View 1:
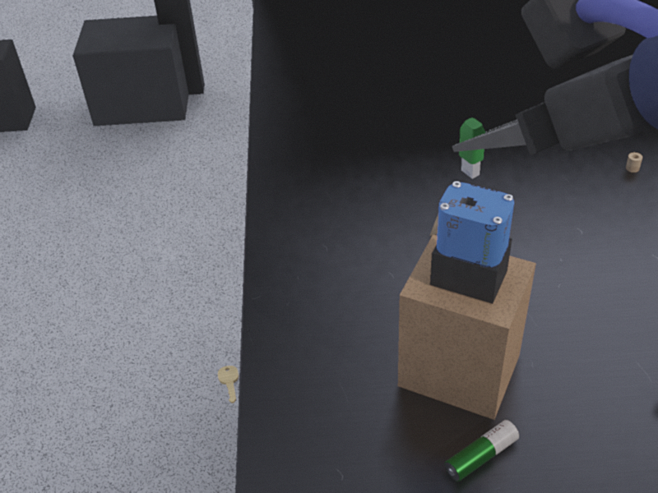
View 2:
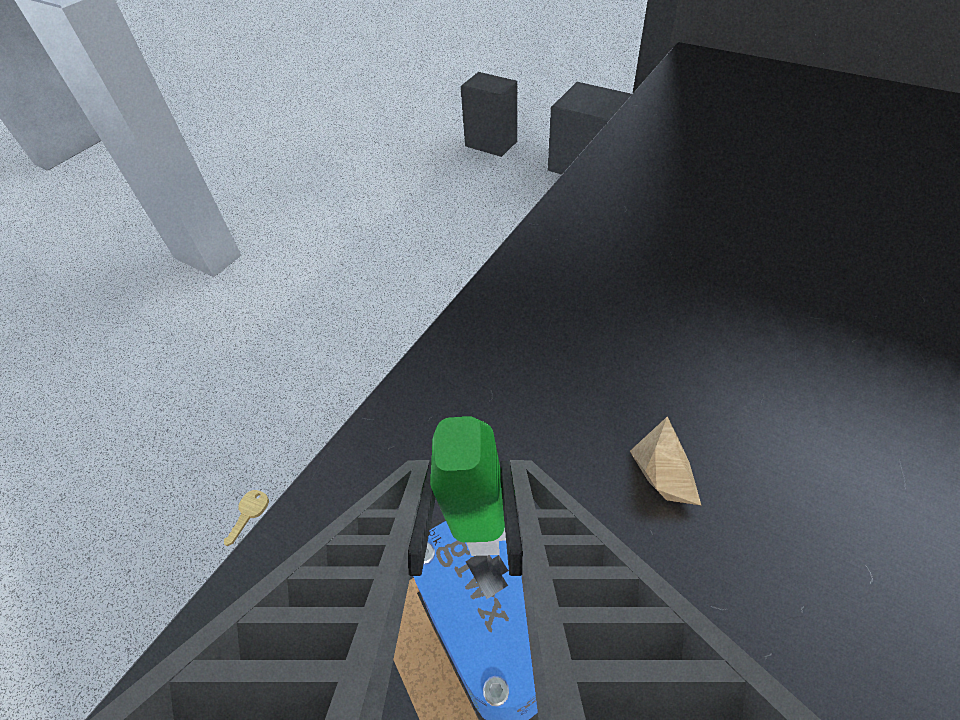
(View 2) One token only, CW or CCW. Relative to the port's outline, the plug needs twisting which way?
CCW

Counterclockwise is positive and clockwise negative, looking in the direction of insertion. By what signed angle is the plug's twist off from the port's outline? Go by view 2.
-30°

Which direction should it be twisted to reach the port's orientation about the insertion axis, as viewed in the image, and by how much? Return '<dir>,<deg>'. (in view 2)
counterclockwise,30

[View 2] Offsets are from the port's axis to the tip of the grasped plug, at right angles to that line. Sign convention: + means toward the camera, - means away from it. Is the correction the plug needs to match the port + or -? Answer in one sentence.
The correction is +.

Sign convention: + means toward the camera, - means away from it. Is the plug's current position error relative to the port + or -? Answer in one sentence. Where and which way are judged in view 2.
The error is -.

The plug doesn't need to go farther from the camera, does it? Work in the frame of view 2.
No, it doesn't.

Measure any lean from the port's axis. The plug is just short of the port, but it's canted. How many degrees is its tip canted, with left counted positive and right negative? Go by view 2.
-4°

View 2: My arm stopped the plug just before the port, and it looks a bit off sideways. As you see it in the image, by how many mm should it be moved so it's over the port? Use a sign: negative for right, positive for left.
+1 mm

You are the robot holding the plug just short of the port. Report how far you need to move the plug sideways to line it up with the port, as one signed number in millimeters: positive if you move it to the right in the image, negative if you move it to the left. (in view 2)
-1 mm
